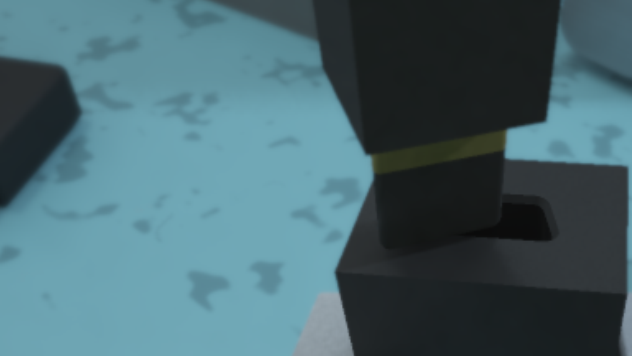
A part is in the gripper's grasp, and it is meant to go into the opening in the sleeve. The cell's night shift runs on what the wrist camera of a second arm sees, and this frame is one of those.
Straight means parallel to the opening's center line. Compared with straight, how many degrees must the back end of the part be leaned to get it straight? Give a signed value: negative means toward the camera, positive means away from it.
+3°
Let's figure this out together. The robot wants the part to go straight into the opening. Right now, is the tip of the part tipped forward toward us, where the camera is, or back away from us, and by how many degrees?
Back away from us, 3 degrees.
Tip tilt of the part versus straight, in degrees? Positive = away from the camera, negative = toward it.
+3°
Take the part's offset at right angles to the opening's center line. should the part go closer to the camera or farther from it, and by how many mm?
farther from the camera, 2 mm
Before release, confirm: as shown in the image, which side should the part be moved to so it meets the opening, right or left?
Right
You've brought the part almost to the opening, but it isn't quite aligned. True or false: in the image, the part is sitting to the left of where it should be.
True
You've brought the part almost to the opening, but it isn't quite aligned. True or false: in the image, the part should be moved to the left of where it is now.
False
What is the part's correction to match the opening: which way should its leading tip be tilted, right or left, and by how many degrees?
Right, 3 degrees
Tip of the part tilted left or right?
Left
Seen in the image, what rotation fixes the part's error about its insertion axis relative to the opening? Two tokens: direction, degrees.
clockwise 29
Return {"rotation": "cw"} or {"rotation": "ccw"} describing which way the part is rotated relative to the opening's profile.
{"rotation": "ccw"}
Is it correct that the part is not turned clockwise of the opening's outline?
Yes
